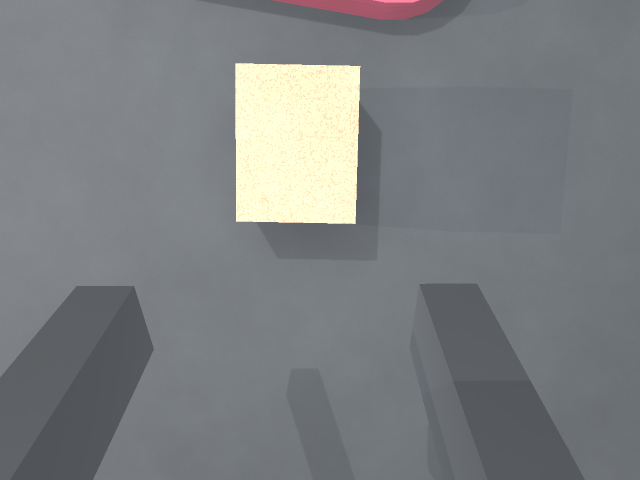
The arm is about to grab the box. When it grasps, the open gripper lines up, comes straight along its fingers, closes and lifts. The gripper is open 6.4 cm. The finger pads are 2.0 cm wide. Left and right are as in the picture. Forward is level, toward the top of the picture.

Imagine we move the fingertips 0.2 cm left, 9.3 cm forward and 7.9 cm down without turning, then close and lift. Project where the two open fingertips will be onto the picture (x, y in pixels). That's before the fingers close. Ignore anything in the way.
[213, 39] and [370, 37]

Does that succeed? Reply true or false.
false
